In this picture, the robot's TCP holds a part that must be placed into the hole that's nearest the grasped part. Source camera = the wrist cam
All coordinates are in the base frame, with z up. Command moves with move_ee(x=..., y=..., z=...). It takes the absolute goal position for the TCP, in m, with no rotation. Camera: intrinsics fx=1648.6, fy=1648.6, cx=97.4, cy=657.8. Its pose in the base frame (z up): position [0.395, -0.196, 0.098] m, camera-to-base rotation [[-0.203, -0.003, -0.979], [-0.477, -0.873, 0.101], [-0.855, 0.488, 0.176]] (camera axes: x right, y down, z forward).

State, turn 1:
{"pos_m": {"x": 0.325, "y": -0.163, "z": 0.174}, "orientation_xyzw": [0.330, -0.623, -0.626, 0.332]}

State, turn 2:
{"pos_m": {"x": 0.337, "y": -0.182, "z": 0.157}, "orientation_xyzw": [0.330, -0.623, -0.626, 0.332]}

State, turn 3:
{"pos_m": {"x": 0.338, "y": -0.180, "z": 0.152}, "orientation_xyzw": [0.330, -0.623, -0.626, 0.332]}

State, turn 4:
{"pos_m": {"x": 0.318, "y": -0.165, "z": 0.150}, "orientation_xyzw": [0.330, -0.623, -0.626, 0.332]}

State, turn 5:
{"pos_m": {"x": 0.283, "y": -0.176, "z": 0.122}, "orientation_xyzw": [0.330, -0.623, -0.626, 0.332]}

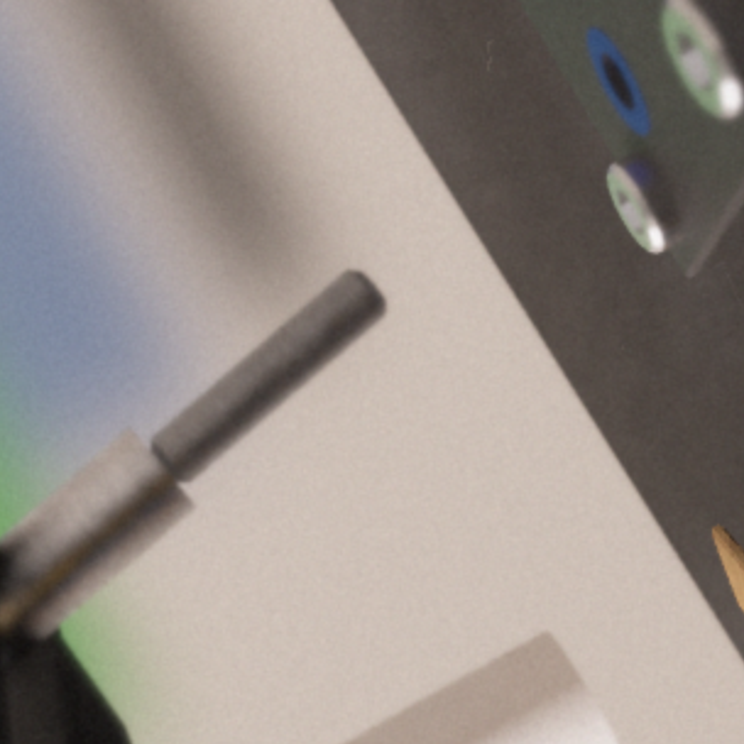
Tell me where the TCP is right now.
{"x": 0.283, "y": -0.176, "z": 0.122}
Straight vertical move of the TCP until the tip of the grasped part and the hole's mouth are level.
move_ee(x=0.283, y=-0.176, z=0.102)
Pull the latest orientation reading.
[0.330, -0.623, -0.626, 0.332]
